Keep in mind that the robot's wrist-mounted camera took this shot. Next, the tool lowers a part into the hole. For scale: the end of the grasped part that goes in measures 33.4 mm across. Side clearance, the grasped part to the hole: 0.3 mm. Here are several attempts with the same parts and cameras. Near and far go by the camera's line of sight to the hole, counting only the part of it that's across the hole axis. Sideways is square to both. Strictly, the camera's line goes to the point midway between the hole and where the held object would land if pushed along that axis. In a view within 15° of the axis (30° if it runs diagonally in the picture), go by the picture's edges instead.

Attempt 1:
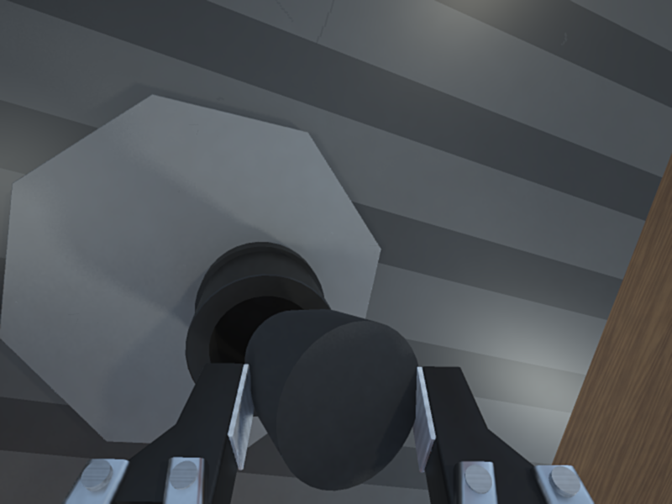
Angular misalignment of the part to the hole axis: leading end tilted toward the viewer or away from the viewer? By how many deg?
Away, 4.2°
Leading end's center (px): (288,354)
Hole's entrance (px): (265,348)
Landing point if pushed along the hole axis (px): (285,339)

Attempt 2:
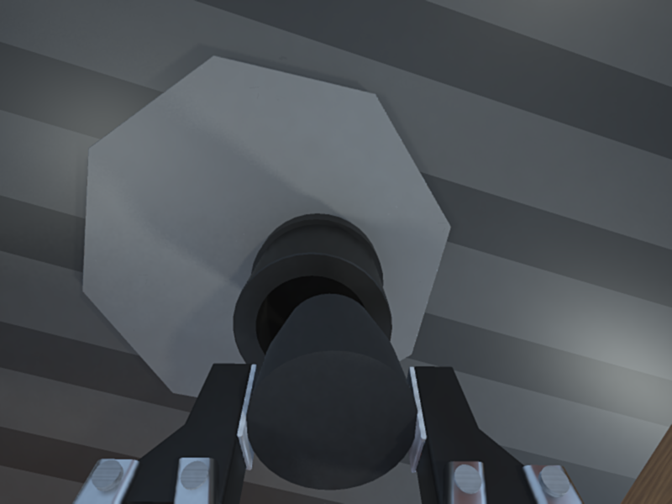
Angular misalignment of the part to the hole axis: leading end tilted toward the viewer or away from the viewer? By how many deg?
Toward, 2.2°
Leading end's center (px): (329,334)
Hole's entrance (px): (312,329)
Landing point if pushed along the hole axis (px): (329,329)

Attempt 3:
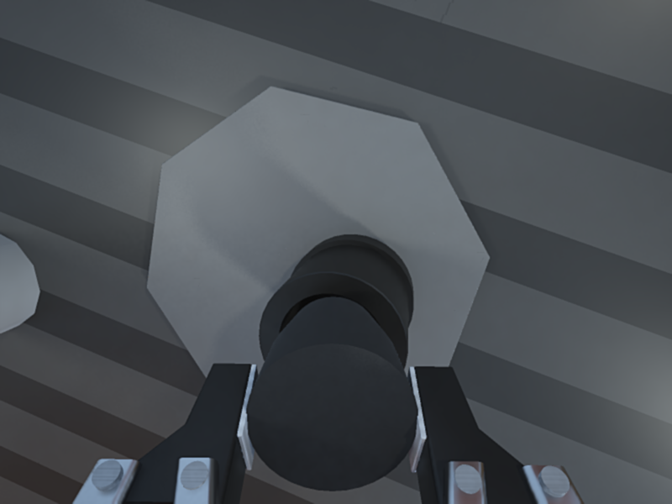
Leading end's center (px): (333,338)
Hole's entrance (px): (330,344)
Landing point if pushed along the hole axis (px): (337,329)

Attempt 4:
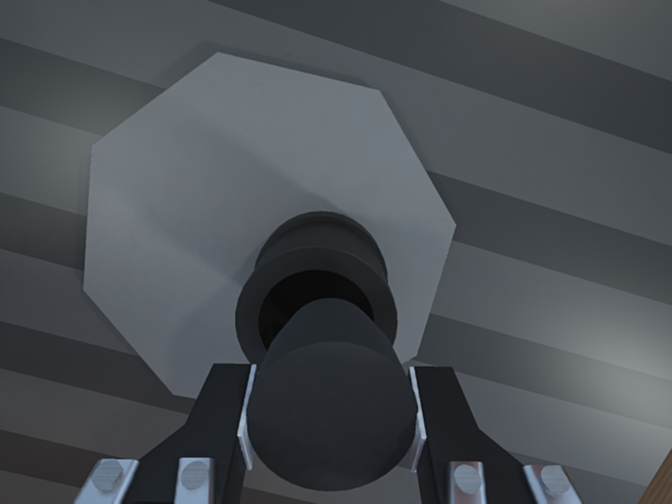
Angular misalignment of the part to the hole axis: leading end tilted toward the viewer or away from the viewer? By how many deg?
Away, 1.0°
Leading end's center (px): (329,339)
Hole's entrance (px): (316,325)
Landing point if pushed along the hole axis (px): (329,338)

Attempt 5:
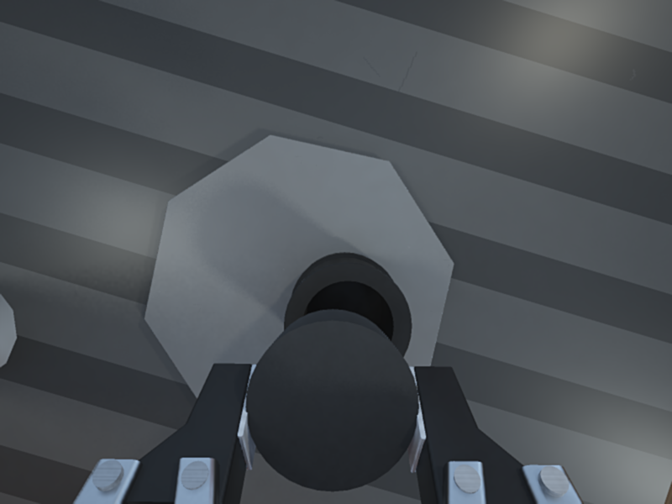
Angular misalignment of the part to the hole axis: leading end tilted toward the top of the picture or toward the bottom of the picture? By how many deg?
0.0°
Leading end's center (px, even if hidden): (333,354)
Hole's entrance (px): (347,326)
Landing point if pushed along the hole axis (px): (333,330)

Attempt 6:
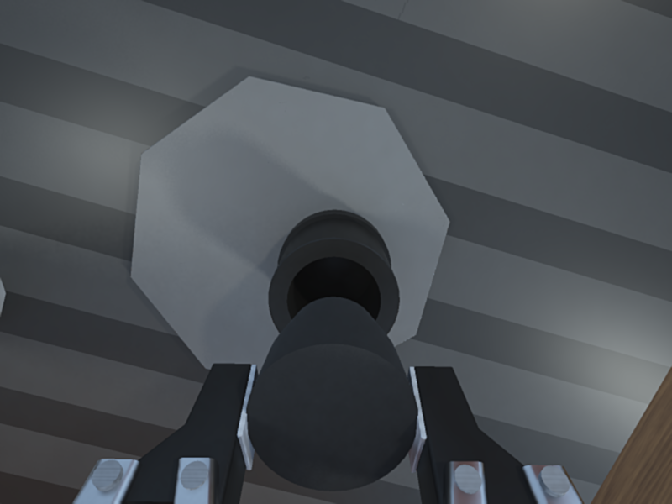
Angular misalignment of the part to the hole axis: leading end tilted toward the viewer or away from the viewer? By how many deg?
0.0°
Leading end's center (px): (333,338)
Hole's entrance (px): (333,301)
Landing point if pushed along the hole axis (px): (333,301)

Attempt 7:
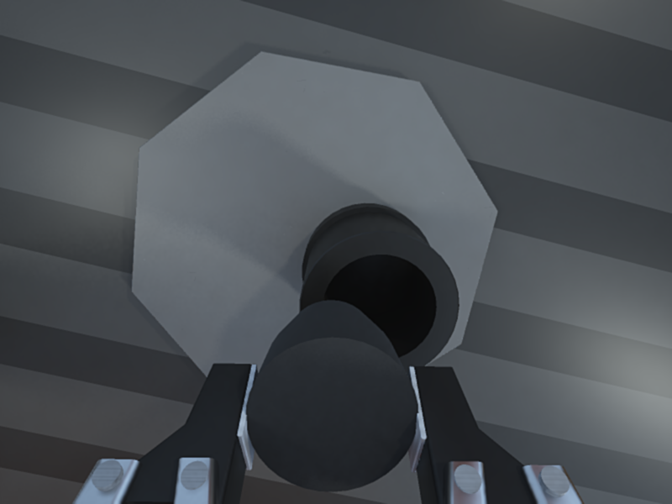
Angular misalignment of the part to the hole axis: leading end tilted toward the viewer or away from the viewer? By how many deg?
Away, 1.9°
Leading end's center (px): (330,342)
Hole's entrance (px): (379,309)
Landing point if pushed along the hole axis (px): (330,337)

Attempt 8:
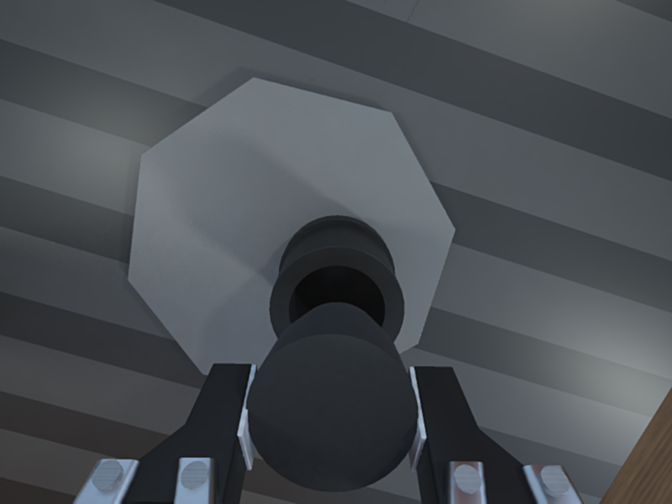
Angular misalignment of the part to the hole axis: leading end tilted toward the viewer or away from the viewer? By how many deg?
Away, 5.2°
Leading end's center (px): (337,344)
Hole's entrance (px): (336,311)
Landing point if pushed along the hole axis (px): (336,312)
